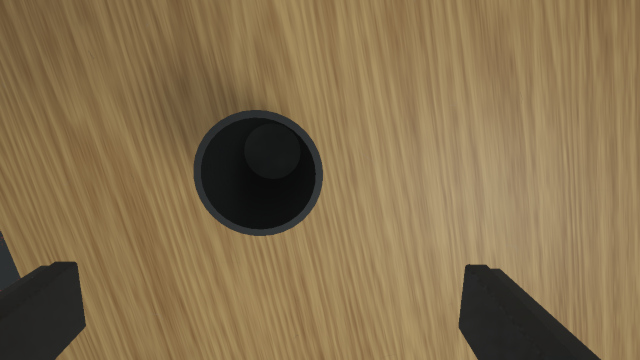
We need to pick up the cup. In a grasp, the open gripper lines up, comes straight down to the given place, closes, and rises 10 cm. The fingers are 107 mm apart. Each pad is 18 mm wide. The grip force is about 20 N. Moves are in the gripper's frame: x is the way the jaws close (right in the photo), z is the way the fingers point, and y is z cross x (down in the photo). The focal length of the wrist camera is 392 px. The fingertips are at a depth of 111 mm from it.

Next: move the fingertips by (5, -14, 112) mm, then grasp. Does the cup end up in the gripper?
Yes
